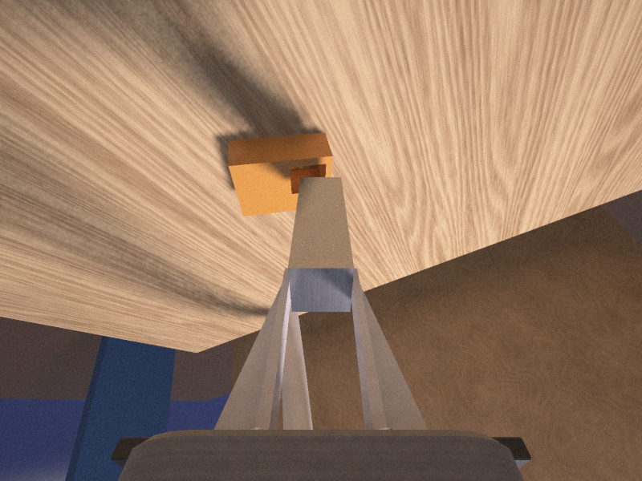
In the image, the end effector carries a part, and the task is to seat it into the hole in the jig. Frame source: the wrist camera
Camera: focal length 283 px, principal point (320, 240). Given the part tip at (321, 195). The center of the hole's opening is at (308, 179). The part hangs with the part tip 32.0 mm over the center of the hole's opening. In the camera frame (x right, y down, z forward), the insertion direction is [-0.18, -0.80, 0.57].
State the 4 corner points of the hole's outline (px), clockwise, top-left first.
(289, 167), (326, 163), (324, 190), (291, 194)
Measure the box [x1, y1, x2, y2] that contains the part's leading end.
[300, 177, 341, 212]
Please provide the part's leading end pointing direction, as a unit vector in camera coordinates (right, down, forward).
[0.00, -0.59, 0.81]
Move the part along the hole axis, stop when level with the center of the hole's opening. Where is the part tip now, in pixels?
(314, 169)
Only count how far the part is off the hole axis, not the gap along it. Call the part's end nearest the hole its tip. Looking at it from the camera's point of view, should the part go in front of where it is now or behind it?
behind
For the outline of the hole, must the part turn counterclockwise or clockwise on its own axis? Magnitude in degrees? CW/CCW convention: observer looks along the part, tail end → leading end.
0.0 degrees
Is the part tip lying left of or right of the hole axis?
right
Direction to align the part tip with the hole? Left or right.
left
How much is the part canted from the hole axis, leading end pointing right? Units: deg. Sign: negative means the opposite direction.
7.0
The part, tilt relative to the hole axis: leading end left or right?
right
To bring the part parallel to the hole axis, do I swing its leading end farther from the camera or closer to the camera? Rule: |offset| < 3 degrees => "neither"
closer
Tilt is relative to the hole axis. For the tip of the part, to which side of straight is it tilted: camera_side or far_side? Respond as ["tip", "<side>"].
["tip", "far_side"]
